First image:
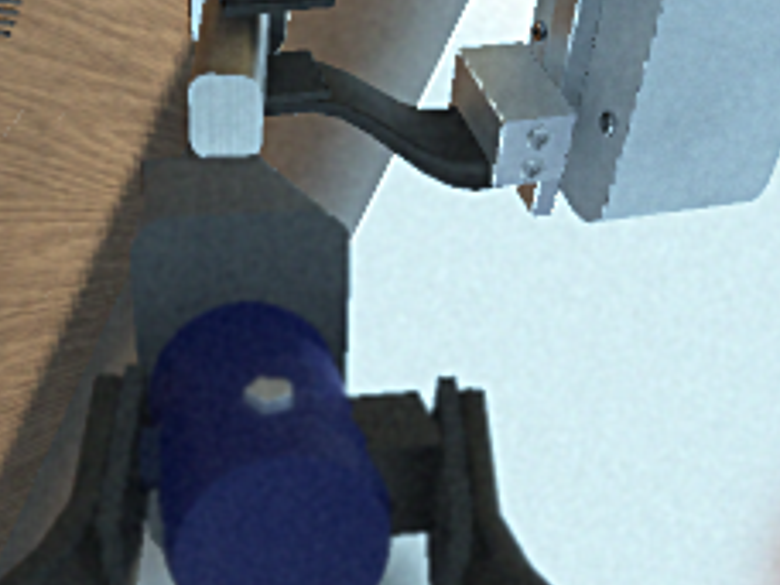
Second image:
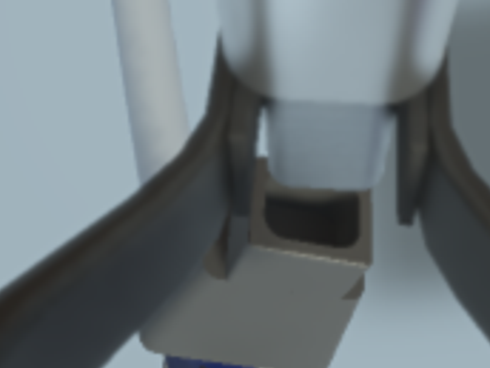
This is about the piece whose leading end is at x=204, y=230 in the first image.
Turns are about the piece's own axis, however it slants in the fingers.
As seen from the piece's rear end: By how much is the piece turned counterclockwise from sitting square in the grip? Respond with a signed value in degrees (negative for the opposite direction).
+2

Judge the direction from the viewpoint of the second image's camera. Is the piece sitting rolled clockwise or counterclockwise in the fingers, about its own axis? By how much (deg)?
Clockwise, 2°

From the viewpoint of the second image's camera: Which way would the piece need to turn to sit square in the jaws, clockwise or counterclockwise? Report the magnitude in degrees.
Counterclockwise, 2°
